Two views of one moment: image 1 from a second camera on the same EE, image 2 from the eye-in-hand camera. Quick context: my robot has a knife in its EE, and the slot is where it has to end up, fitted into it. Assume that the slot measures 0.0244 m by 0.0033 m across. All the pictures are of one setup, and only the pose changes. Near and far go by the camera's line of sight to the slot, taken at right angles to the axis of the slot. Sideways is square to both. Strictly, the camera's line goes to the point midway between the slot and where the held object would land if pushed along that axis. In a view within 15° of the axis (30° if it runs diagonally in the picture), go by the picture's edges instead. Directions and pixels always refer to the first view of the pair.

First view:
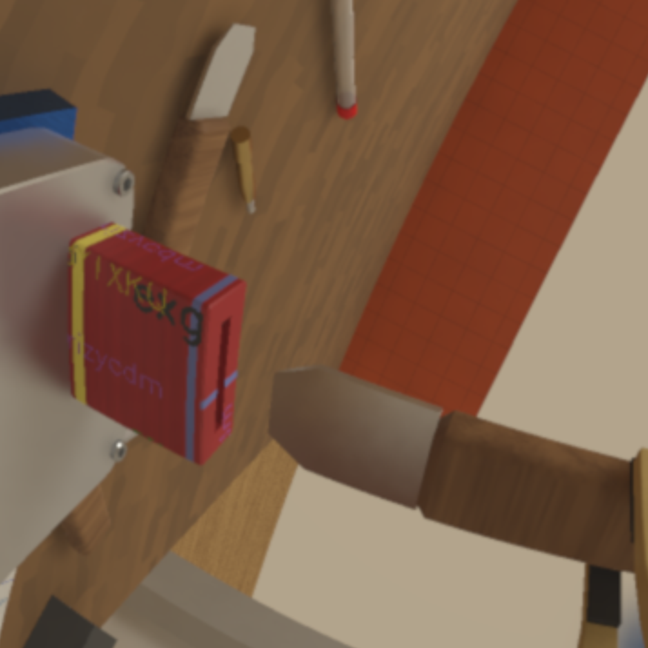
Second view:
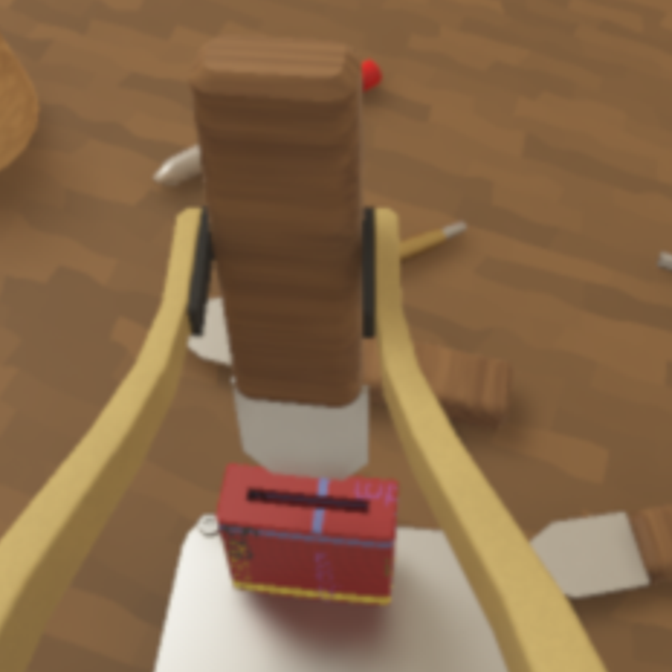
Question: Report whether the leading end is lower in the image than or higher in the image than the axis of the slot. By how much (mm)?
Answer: lower, 0.7 mm

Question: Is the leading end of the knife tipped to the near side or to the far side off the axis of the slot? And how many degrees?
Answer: 0.0 degrees

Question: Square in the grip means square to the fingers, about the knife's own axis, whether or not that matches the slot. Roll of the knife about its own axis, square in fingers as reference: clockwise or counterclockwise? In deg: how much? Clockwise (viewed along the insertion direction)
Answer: clockwise, 6.0 degrees
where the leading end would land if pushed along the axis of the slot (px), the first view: (220, 380)

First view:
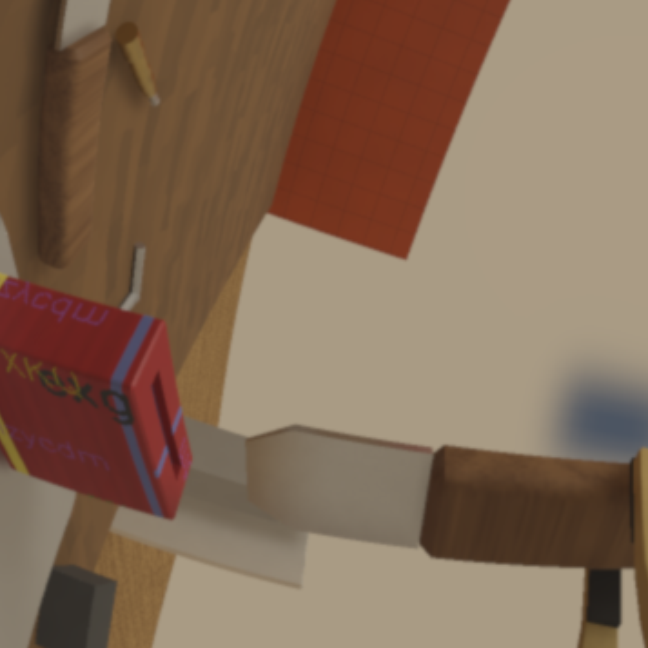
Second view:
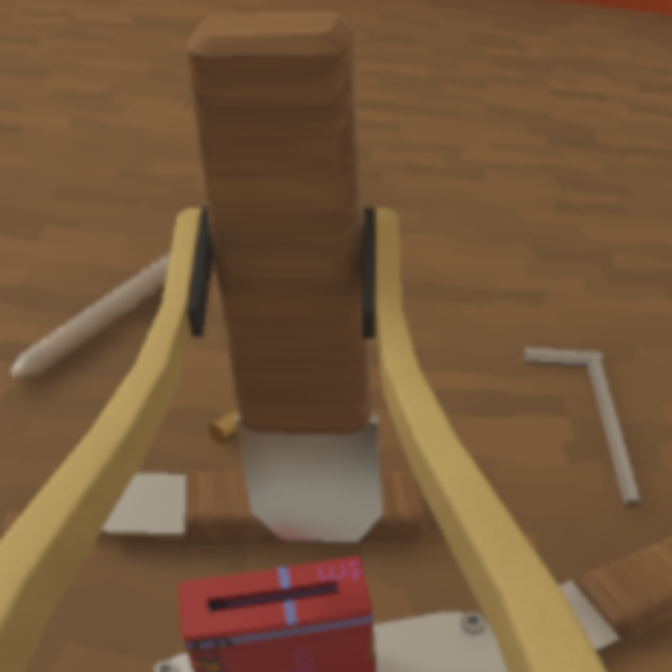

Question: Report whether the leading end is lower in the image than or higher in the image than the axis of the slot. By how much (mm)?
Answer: lower, 3.4 mm

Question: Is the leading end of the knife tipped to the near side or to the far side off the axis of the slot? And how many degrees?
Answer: near side, 0.1 degrees

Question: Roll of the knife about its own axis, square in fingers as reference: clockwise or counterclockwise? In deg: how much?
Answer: clockwise, 3.8 degrees
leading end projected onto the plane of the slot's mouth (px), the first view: (180, 454)

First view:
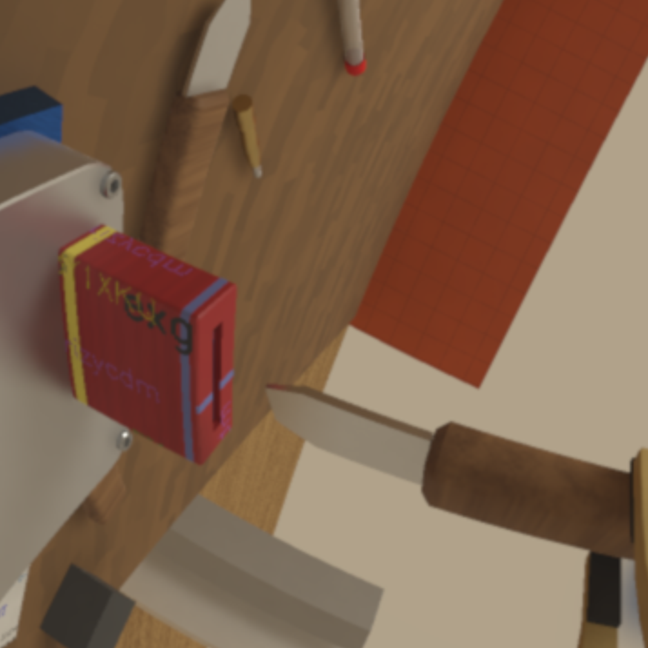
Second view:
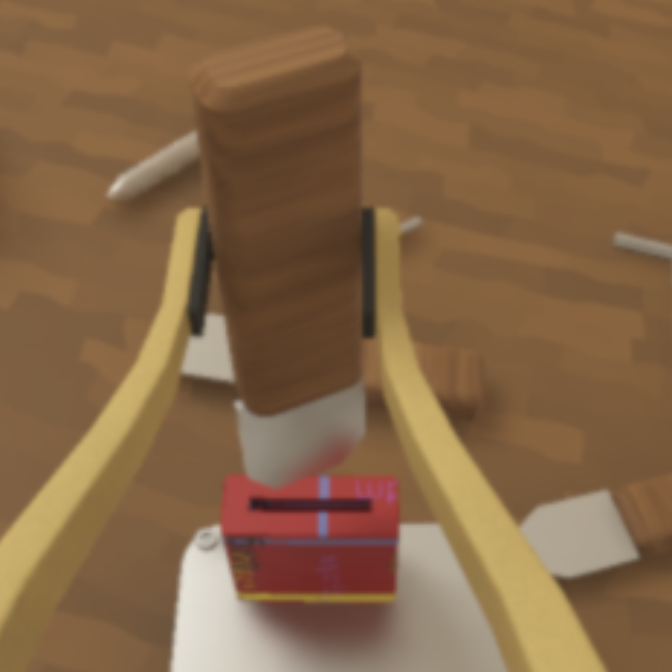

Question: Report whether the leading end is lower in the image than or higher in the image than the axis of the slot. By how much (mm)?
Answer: higher, 0.2 mm

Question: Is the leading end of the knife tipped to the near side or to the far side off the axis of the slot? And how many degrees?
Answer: 0.0 degrees

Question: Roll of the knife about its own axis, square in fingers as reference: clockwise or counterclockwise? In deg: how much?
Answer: counterclockwise, 25.1 degrees
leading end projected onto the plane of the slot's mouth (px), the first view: (217, 379)

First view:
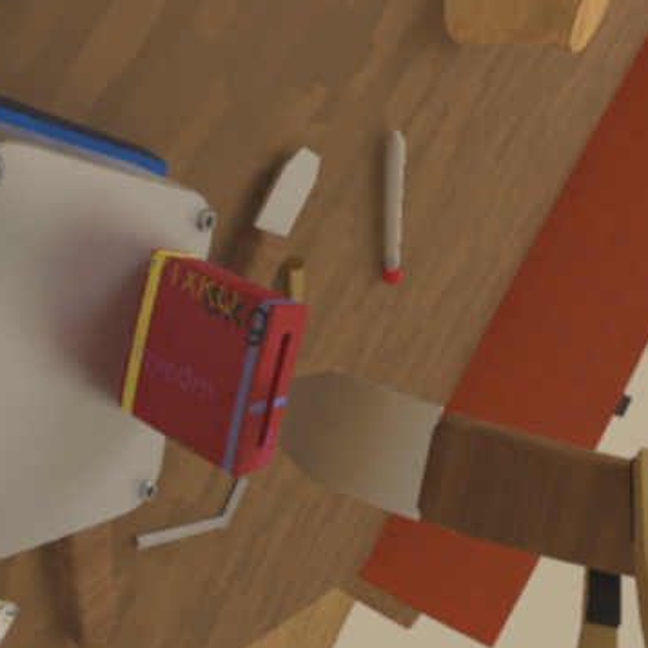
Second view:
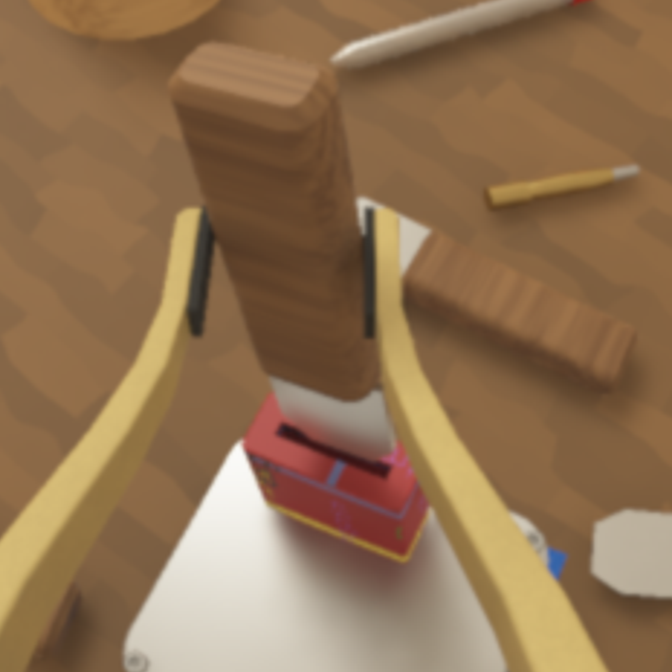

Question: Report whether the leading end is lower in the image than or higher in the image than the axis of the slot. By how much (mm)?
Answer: lower, 2.5 mm

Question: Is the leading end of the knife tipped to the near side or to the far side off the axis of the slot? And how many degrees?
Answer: near side, 0.8 degrees

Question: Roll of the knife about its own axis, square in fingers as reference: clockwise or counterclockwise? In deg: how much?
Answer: clockwise, 24.3 degrees
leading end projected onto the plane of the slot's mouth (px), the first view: (269, 404)

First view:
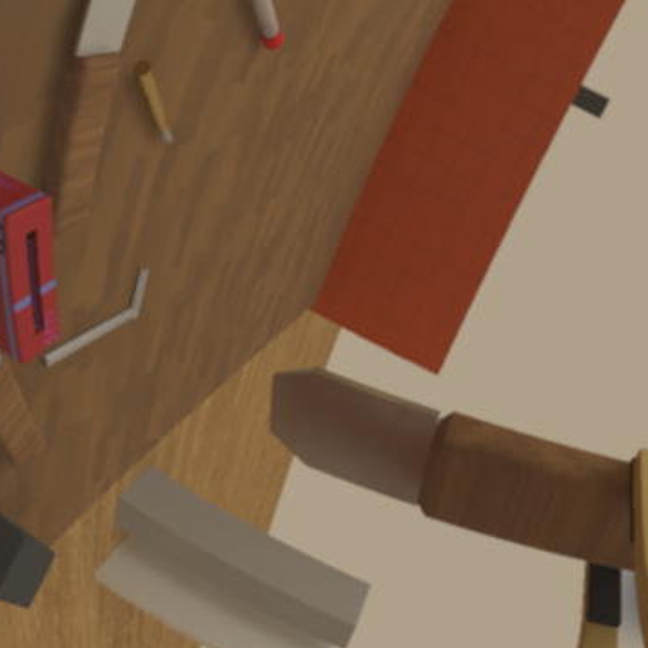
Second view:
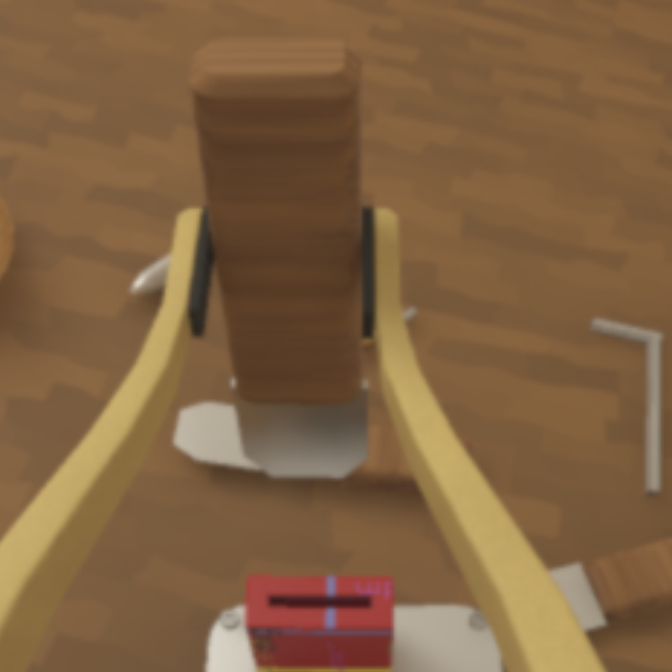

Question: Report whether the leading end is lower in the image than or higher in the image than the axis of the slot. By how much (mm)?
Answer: 0.0 mm

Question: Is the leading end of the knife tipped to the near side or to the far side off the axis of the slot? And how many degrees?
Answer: 0.0 degrees

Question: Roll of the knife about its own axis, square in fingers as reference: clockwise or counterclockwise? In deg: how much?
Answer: 0.0 degrees
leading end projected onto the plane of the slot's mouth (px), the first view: (35, 284)

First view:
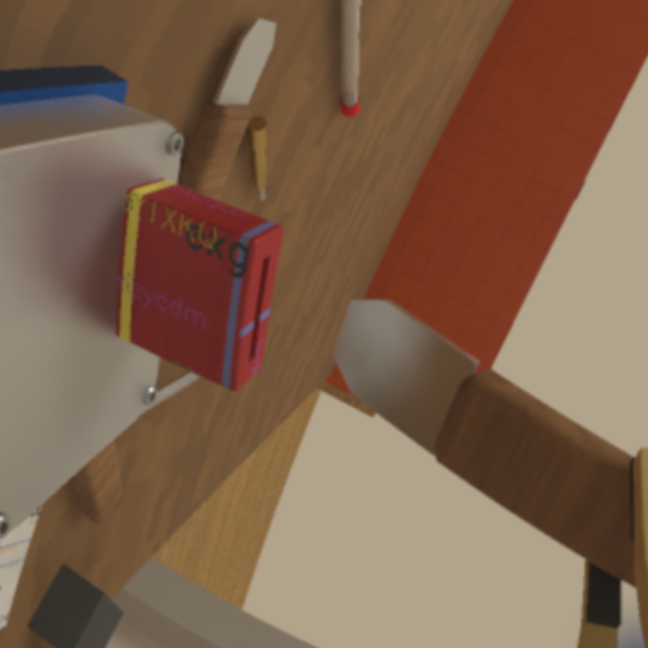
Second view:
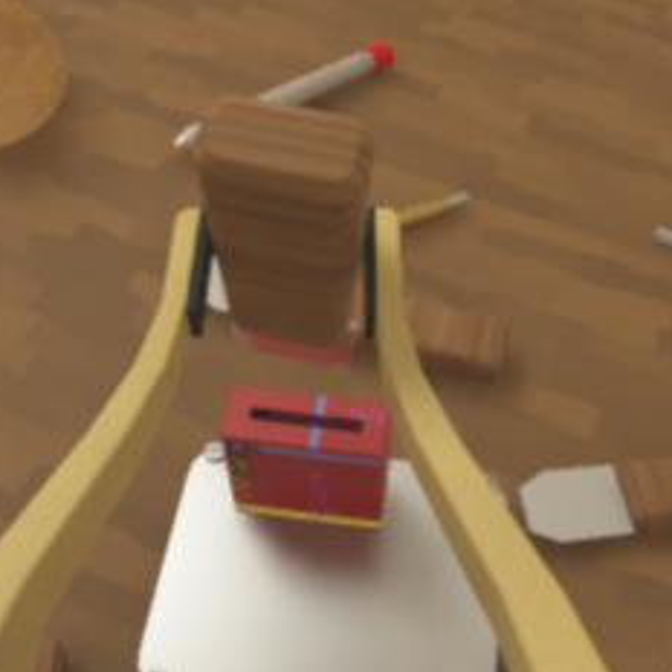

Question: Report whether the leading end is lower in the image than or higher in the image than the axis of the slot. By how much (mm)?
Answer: higher, 3.1 mm

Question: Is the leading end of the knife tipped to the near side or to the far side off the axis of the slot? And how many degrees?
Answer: far side, 17.1 degrees

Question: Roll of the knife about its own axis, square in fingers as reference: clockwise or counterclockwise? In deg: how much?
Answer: clockwise, 10.9 degrees
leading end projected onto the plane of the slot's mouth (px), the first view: (265, 297)
